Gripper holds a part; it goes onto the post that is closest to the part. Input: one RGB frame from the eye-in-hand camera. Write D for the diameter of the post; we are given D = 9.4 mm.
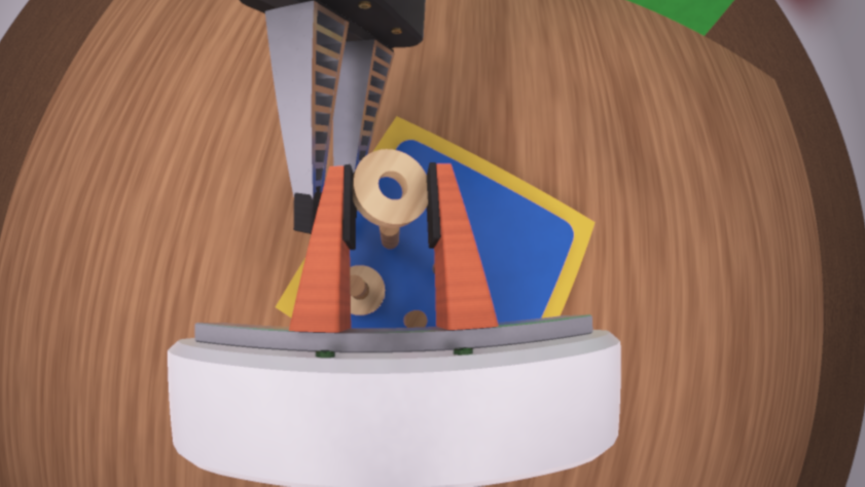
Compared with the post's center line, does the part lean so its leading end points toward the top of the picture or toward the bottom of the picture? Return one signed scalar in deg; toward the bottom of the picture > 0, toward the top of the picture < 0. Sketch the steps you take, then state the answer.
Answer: Leading end at [388, 190]
10 mm back along its center line: [398, 179]
If it were straight, that would be at [387, 179]
The difference has a component of 0.6 px toward the top of the picture
At about 3.0 px/mm, that's 0.6 / 3.0 = 0.2 mm
Its tail end leans asin(0.2 / 10) = 1° that way, so its leading end points toward the bottom of the picture
Final answer: 1
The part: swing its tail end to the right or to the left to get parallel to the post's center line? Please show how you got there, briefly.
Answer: Leading end at [388, 190]
10 mm back along its center line: [398, 179]
If it were straight, that would be at [387, 179]
The difference has a component of 10.6 px to the right
At about 3.26 px/mm, that's 10.6 / 3.26 = 3.3 mm
Its tail end leans asin(3.3 / 10) = 19° that way, so its leading end points to the left
Final answer: Left
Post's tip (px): [389, 225]
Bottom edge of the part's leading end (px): [388, 228]
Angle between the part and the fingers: 92°
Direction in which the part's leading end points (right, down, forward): [-0.31, 0.30, 0.90]
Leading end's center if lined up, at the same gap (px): [388, 190]
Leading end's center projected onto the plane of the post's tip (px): [389, 225]
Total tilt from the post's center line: 19°
